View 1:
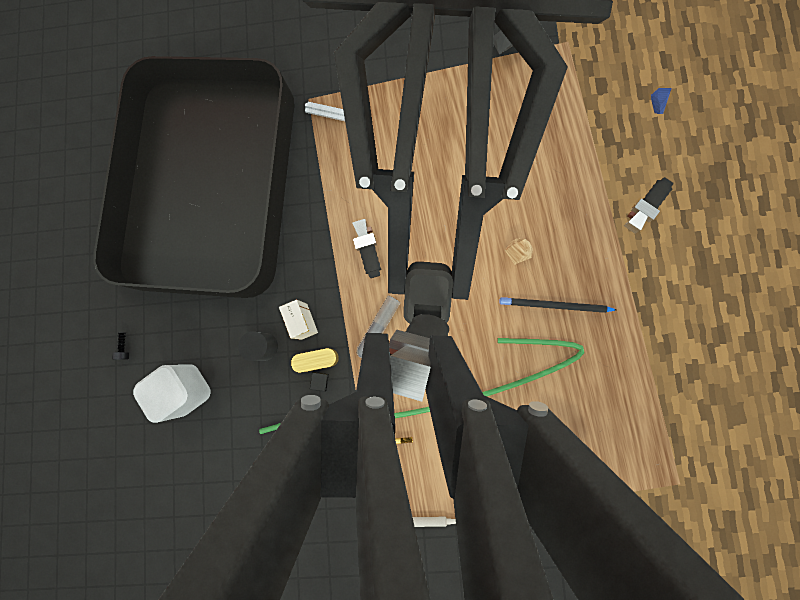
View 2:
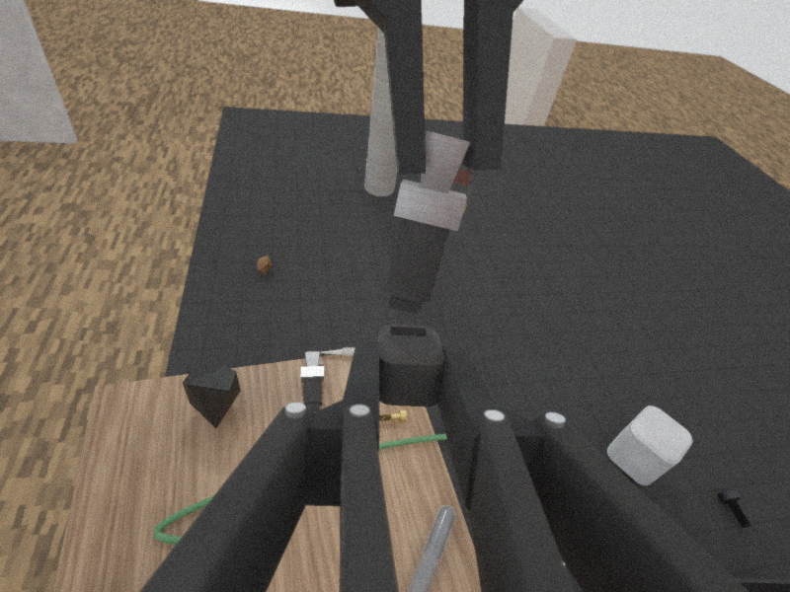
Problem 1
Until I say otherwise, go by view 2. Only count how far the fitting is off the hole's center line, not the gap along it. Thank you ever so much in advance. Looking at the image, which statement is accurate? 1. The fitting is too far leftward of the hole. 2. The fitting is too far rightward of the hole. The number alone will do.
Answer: 1
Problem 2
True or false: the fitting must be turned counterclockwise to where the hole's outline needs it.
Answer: True
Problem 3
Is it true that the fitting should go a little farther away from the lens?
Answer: No
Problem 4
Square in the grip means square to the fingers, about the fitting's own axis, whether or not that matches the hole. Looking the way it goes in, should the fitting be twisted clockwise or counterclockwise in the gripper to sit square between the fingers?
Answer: It should be twisted counterclockwise in the gripper.
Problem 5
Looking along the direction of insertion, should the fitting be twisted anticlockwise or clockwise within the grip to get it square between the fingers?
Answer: anticlockwise
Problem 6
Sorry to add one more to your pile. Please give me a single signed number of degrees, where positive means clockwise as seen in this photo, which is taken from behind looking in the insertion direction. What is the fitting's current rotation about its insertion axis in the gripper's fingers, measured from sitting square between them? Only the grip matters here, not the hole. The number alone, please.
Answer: 8
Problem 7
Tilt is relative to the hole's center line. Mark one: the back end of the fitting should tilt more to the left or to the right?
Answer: left
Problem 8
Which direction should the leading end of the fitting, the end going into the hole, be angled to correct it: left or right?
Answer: right
